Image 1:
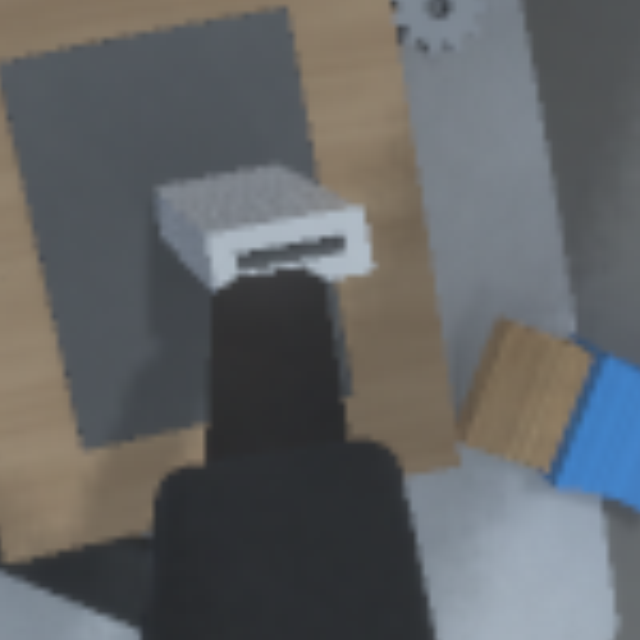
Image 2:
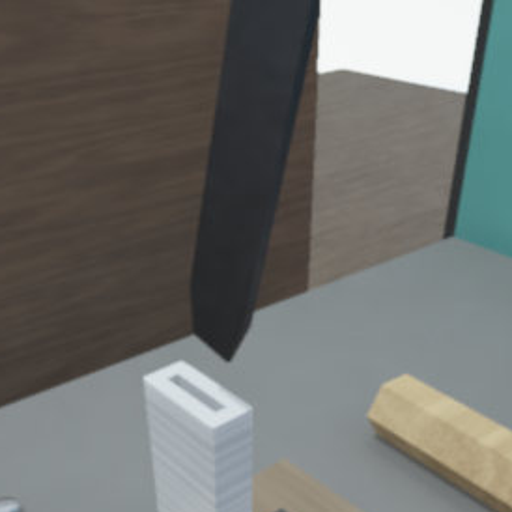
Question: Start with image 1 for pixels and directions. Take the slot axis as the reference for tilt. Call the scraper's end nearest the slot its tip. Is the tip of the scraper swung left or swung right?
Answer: It's swung right.
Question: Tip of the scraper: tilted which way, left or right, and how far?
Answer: 9° to the right
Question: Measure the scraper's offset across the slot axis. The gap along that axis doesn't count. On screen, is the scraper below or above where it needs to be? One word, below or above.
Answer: below
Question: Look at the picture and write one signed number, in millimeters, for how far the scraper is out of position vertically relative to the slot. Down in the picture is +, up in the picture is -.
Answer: +1.1 mm
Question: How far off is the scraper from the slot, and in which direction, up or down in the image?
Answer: 1.1 mm down
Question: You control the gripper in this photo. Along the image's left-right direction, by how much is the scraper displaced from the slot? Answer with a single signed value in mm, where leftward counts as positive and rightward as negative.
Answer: +4.9 mm
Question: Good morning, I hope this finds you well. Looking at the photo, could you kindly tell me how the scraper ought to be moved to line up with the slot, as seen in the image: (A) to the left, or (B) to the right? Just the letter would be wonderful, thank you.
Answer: B
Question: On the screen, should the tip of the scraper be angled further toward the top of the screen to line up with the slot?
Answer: No
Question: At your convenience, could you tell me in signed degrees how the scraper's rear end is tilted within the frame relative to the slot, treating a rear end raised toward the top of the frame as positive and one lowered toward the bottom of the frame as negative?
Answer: -7°
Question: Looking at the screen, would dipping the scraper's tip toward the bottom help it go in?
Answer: Yes
